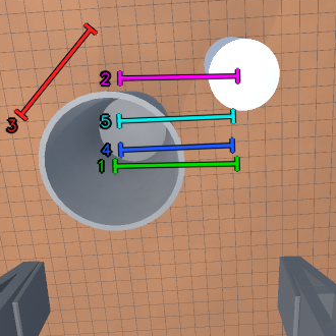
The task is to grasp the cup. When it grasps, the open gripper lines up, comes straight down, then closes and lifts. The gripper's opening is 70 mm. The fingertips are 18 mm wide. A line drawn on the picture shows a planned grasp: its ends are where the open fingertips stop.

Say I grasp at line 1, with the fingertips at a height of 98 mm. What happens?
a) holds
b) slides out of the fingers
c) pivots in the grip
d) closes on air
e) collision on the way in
d
